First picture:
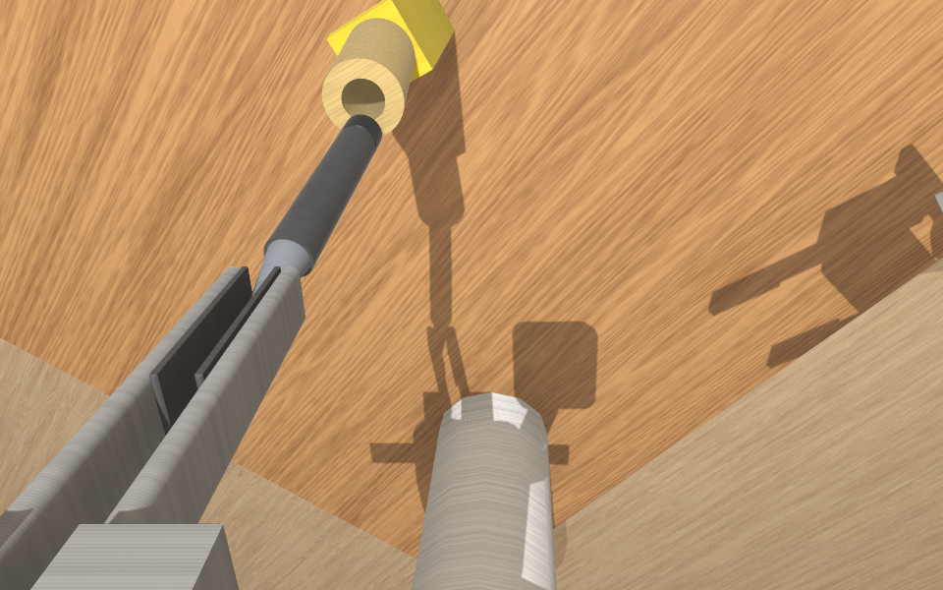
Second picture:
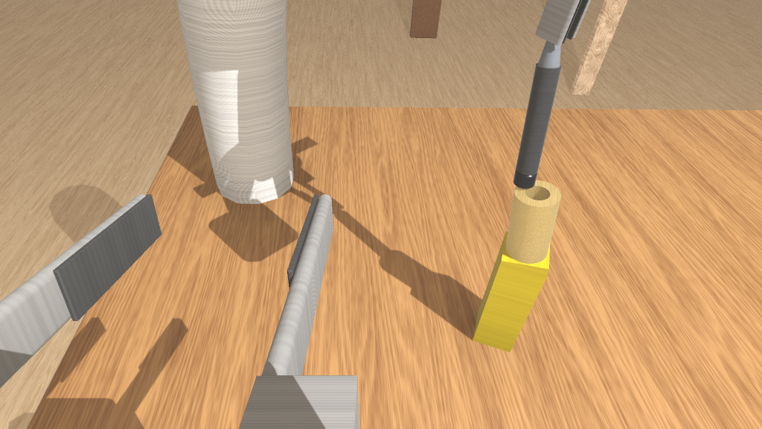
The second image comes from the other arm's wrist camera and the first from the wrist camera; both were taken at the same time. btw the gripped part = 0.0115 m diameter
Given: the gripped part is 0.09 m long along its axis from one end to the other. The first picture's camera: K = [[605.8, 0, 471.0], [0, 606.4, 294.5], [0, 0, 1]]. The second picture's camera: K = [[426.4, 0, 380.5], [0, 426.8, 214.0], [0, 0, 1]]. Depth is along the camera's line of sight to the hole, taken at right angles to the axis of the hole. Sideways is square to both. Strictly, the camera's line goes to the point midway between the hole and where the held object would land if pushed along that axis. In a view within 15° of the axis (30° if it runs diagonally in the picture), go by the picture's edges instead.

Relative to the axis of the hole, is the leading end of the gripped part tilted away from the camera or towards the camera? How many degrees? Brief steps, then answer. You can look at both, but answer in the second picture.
If it were straight, the gripped part would be seen about 55° from end-on
It's seen about 62° from end-on
Its tail end leans 62 - 55 = 7° away from the camera, so its leading end points towards the camera
Final answer: 7° towards
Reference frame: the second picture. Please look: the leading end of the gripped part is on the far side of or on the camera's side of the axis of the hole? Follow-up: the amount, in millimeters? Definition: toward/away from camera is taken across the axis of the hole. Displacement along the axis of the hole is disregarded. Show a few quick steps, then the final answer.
The second picture: leading end at x=523, y=184, hole at x=537, y=192
The first picture: leading end at x=364, y=131, hole at x=363, y=100
Let g be the gap along the axis, d the offset away from the second picture's camera, and s the offset to the right in the second picture
s ≈ -7.9 mm
In the second picture it looks 3.3 mm out along the axis: 0.81 g + 0.59 d + 0.01 s = 3.3
In the first picture it looks 3.4 mm across the axis (right is positive): -0.61 d - 0.79 s = 3.4
Solving: g = 0.8 mm, d = 4.7 mm
Final answer: 4.7 mm to the far side
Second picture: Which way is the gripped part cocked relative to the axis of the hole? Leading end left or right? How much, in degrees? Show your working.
Leading end at x=523, y=184
50 mm back along its center line: x=542, y=95
If it were straight, that would be at x=537, y=99
The difference has a component of 3.5 px right
At about 2.19 px/mm, that's 3.5 / 2.19 = 1.6 mm
Its tail end leans asin(1.6 / 50) = 2° that way, so its leading end points left
Final answer: 2° left
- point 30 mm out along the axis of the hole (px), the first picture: x=346, y=144
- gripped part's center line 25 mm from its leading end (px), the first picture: x=340, y=171
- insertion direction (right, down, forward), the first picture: [0.00, -0.62, 0.78]
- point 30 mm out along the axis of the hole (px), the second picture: x=547, y=144
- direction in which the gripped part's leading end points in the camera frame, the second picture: [0.00, 0.83, 0.56]
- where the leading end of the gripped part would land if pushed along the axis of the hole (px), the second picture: x=523, y=185
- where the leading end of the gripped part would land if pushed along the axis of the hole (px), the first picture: x=364, y=130
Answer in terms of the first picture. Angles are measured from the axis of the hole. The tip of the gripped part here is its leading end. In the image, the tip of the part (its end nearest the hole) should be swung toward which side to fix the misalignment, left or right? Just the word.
left
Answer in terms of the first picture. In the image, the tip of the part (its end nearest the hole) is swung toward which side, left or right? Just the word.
right
